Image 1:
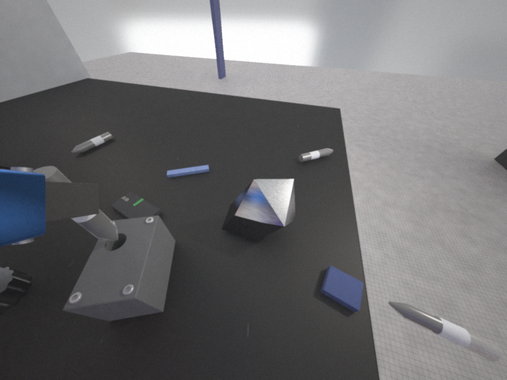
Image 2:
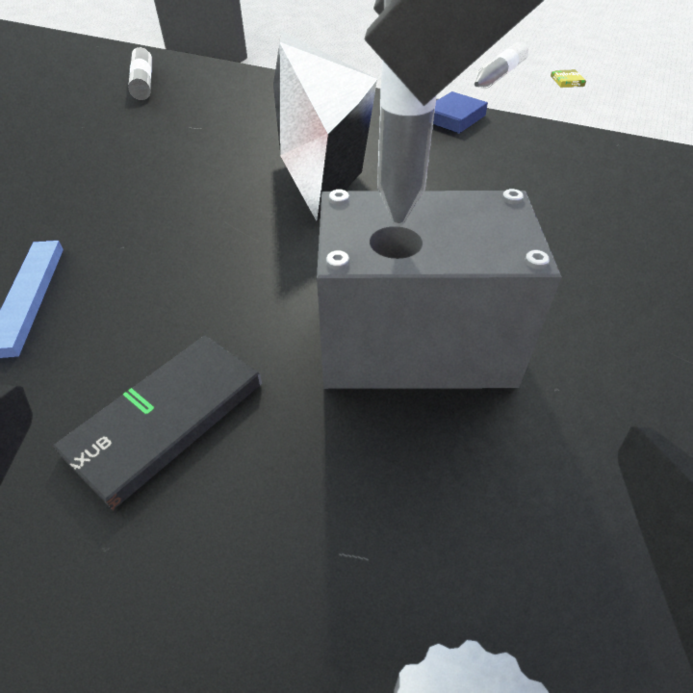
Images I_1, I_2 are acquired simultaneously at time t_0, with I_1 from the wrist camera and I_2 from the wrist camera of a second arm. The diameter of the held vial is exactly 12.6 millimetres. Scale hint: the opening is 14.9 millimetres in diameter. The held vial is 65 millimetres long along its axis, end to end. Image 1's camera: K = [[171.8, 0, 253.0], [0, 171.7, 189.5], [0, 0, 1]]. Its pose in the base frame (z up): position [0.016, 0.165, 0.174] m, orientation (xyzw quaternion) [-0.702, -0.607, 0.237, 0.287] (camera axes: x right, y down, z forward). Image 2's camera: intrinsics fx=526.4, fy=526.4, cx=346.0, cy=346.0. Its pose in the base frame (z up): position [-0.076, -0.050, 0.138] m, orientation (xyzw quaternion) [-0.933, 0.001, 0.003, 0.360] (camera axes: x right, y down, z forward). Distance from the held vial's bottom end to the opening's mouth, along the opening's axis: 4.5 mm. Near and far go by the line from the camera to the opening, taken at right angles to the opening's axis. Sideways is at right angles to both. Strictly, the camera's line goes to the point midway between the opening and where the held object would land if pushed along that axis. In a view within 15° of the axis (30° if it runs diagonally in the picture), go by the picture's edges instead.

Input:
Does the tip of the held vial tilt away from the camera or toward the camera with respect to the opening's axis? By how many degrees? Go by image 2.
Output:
0°
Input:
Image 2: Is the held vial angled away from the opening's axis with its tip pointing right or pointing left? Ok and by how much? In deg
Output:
0°
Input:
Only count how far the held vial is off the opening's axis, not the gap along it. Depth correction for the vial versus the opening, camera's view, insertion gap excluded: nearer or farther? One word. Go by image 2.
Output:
nearer
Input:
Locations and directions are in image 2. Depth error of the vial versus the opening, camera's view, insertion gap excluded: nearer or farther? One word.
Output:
farther
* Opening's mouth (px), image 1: [115, 241]
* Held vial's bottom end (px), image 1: [115, 239]
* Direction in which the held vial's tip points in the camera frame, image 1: [-0.02, 0.69, 0.72]
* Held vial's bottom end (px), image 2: [398, 222]
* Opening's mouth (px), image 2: [395, 242]
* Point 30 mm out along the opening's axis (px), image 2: [403, 138]
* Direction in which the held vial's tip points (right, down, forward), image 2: [0.01, 0.67, 0.74]
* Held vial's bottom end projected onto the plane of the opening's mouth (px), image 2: [397, 236]
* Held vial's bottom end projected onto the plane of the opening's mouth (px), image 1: [119, 241]
